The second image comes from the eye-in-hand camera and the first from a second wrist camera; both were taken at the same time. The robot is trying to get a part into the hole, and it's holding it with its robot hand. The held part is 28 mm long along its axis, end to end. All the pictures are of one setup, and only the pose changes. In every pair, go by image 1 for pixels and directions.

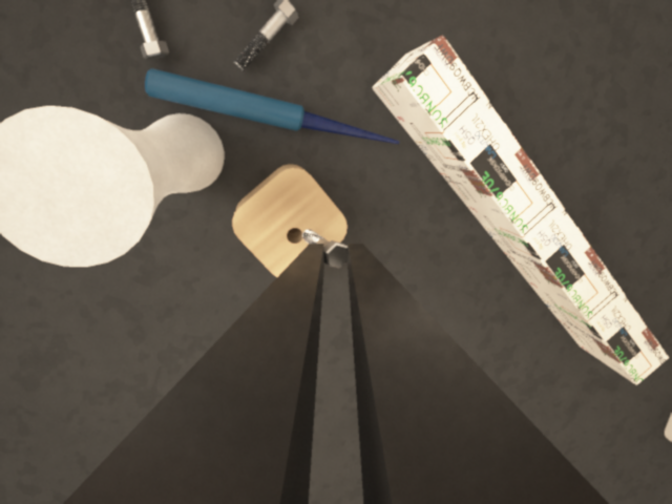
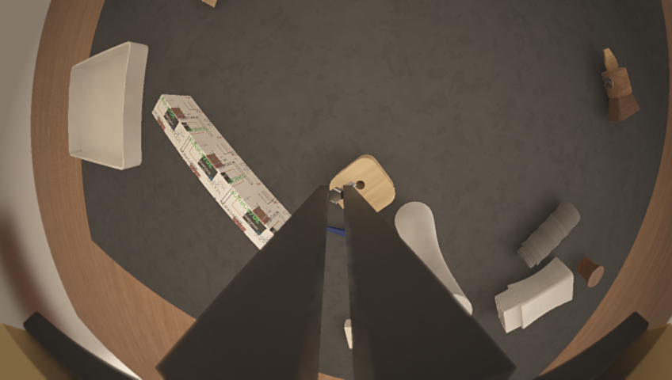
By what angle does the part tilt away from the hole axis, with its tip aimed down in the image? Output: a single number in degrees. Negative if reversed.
-1
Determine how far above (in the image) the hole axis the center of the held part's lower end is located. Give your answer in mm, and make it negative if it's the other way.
0.1
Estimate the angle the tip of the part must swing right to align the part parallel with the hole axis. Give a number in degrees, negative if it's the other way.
14
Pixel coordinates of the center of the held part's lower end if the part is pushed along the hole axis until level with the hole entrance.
(308, 234)
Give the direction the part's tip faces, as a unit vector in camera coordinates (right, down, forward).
[-0.40, -0.27, 0.87]

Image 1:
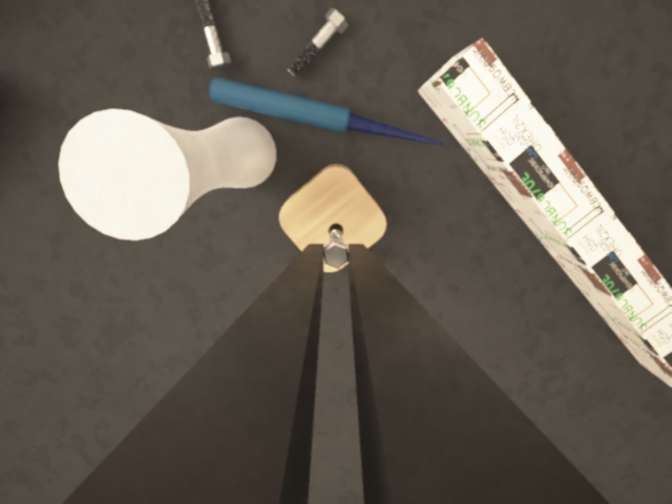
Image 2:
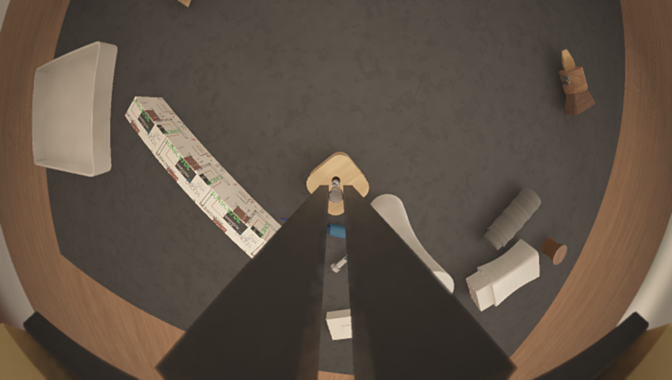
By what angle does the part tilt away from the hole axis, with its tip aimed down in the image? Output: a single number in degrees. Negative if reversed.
0
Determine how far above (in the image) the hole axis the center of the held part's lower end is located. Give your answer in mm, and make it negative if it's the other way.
0.0
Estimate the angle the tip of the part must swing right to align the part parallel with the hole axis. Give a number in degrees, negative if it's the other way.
0
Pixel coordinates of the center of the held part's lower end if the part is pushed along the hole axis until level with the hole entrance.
(336, 230)
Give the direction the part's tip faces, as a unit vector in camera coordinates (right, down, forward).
[0.00, -0.27, 0.96]

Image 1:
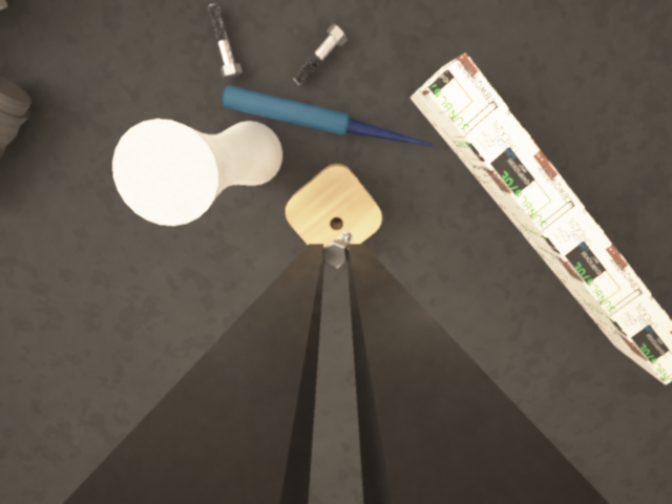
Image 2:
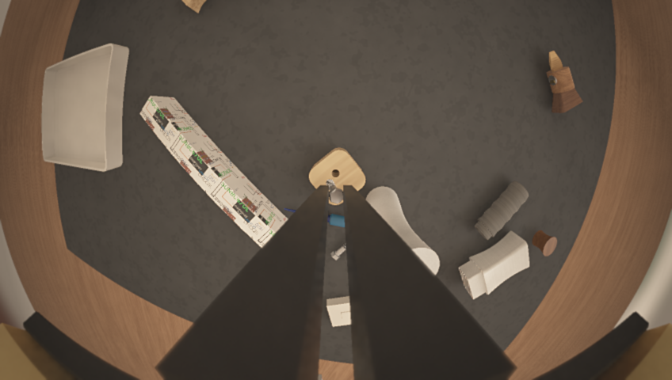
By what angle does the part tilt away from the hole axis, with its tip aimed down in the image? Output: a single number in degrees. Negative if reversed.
2
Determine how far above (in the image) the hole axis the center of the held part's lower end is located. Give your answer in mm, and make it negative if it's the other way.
0.3
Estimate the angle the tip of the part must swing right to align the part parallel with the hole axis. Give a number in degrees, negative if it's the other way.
-9
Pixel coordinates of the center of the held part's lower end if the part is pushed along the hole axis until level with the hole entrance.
(345, 223)
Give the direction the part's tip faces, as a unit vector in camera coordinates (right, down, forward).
[0.16, -0.24, 0.96]

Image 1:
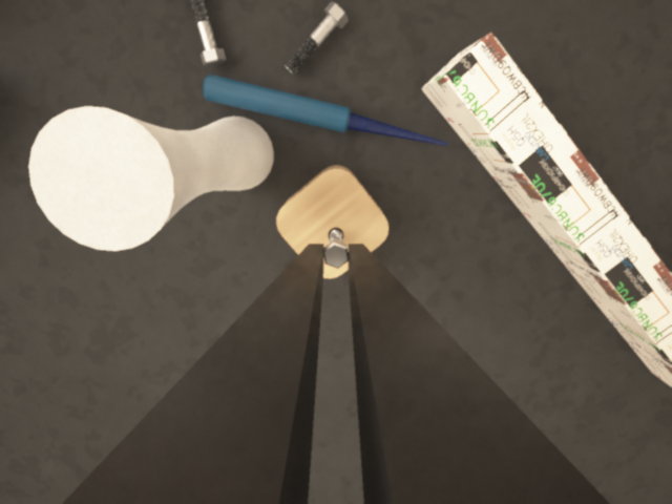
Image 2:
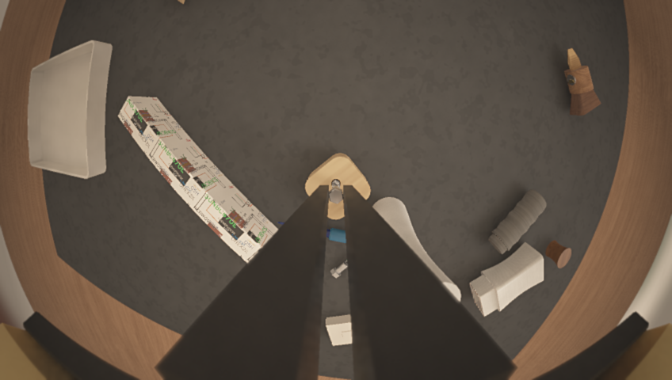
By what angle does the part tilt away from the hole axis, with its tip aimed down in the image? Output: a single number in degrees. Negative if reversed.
0
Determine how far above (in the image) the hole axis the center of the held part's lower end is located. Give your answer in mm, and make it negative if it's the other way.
0.0
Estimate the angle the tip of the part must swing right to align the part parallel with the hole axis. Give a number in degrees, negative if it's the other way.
0
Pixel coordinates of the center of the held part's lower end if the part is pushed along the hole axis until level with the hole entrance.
(336, 235)
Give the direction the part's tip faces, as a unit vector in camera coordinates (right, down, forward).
[0.00, -0.27, 0.96]

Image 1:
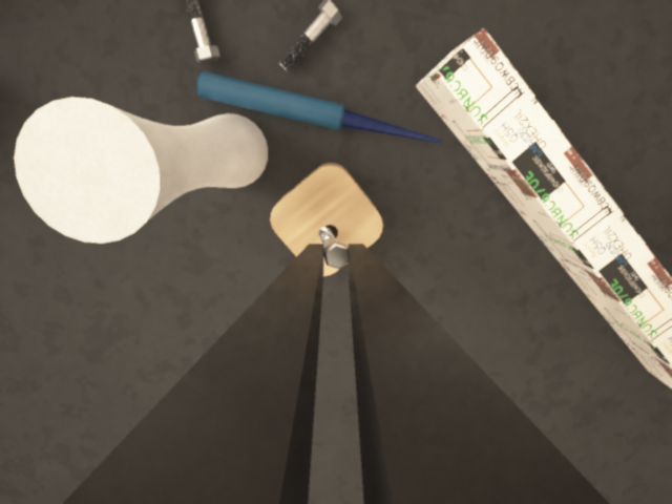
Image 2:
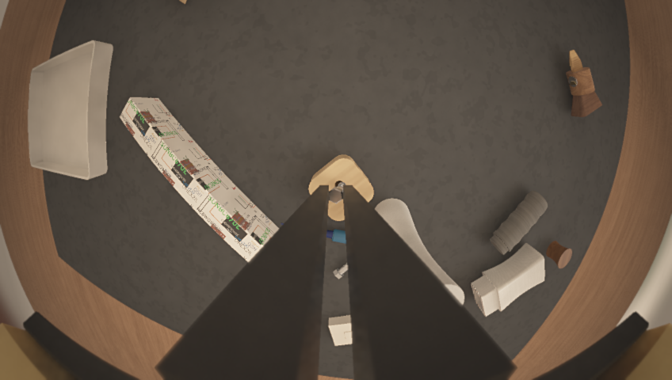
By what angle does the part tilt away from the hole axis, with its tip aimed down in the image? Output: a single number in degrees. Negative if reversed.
-3
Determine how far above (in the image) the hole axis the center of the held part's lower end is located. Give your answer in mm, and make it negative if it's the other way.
0.1
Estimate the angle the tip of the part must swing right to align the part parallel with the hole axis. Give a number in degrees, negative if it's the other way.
10
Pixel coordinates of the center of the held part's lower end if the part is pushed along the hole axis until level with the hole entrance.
(324, 232)
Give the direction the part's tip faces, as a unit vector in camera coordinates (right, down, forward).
[-0.17, -0.32, 0.93]

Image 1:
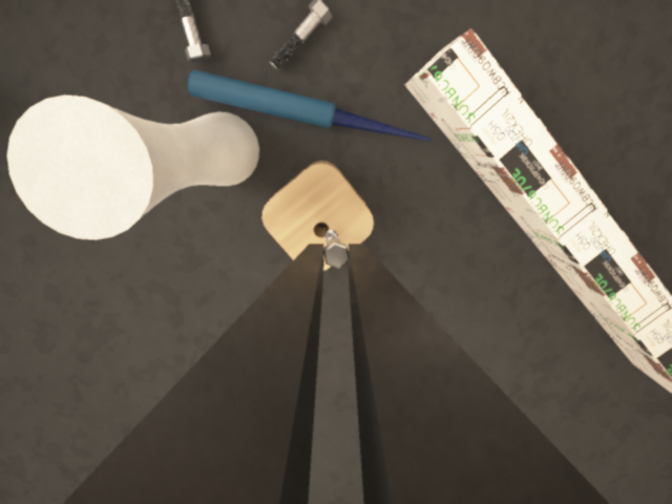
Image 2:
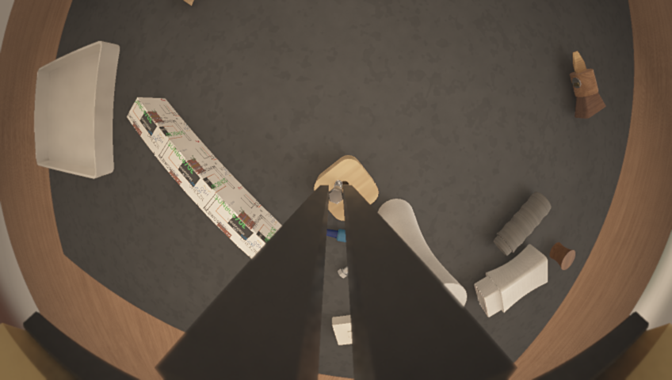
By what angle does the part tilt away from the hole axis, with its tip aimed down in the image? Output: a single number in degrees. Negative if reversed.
0
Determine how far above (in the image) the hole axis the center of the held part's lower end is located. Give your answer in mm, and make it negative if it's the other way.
-1.8
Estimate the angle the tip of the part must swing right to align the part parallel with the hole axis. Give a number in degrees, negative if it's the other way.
3
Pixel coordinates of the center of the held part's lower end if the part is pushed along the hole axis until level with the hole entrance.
(331, 234)
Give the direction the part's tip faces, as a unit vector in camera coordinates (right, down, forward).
[-0.07, -0.27, 0.96]
